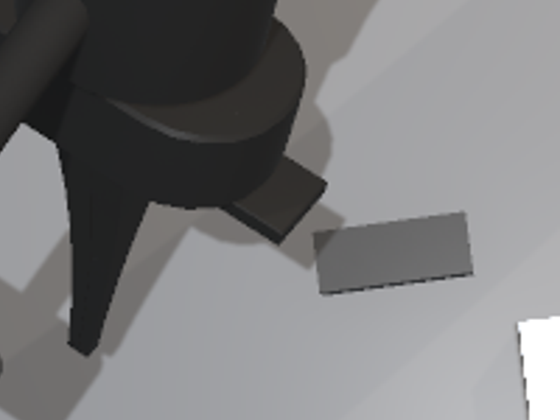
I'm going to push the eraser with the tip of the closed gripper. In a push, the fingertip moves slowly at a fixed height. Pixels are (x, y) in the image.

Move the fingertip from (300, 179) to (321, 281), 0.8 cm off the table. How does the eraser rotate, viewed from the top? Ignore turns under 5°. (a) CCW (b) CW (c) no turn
a
